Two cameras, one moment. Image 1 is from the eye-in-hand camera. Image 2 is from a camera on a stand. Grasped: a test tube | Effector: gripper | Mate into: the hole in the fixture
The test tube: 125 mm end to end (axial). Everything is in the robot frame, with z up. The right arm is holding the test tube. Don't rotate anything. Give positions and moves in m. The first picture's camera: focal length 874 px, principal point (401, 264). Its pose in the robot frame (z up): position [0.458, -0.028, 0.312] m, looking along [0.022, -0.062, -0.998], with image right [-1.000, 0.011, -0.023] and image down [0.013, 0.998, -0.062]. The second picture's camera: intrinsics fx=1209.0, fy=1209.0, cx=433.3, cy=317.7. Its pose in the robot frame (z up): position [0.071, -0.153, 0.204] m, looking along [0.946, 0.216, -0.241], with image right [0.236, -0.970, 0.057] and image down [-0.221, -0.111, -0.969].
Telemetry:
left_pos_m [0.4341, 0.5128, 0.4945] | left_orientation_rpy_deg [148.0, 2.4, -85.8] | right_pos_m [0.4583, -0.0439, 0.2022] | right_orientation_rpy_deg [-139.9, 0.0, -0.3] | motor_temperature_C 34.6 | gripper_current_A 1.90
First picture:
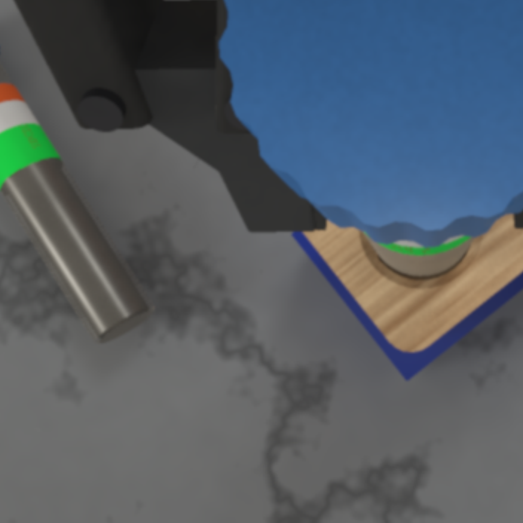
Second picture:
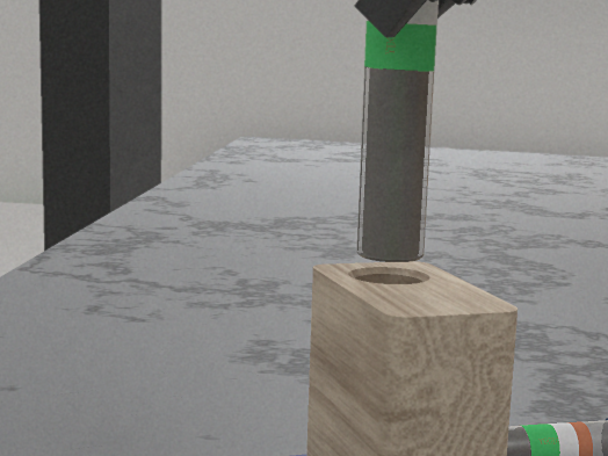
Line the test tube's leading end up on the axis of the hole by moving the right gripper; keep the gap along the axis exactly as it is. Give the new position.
[0.4583, -0.0439, 0.2022]

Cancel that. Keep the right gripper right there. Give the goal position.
[0.4583, -0.0439, 0.2022]
